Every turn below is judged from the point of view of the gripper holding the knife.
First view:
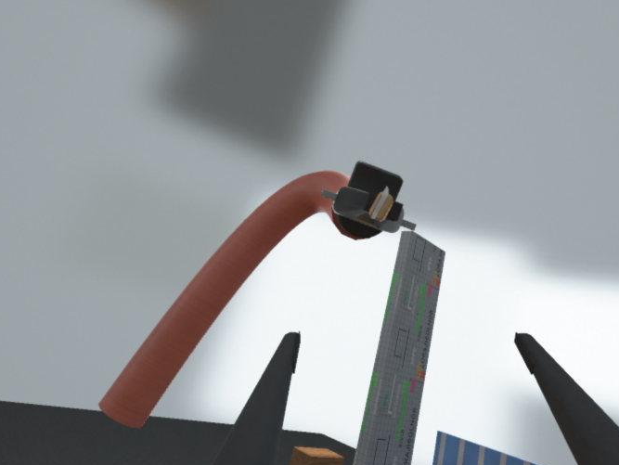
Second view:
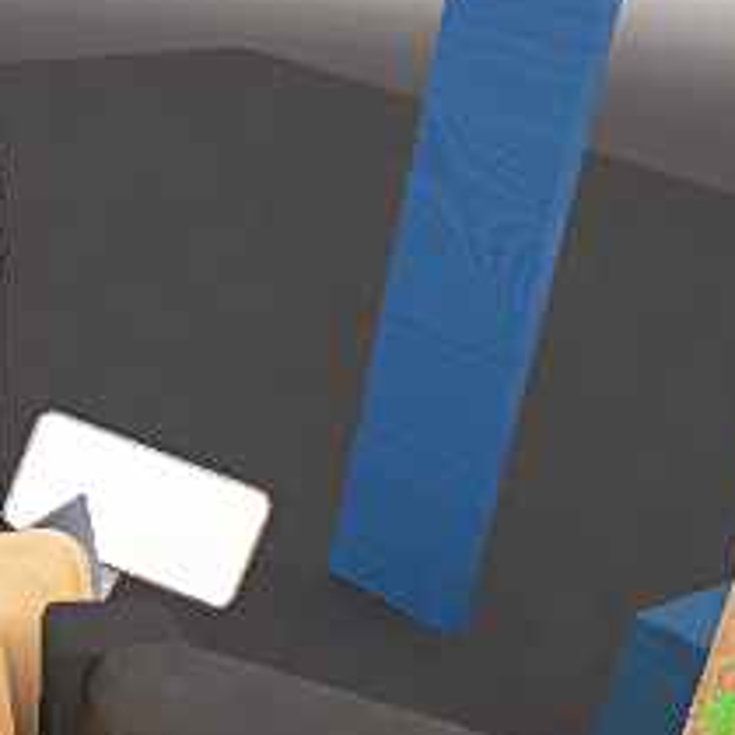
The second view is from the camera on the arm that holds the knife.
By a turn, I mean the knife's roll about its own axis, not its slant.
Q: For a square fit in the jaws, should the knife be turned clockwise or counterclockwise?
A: clockwise

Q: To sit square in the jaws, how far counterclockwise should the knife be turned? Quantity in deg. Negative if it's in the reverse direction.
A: -8

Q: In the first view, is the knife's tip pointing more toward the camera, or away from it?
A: toward
